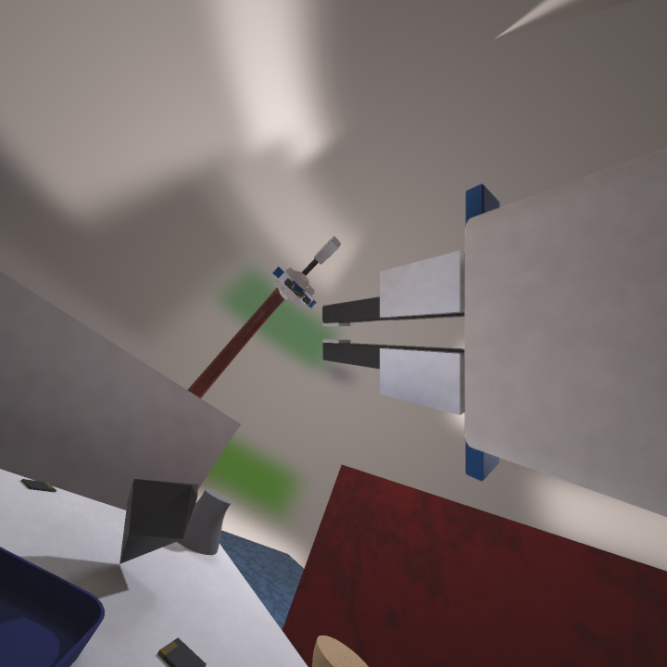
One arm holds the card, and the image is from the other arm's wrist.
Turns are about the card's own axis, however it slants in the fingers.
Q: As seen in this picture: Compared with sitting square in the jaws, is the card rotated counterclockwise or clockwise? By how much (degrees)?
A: 21° counterclockwise

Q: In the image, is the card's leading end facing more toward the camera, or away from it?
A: toward
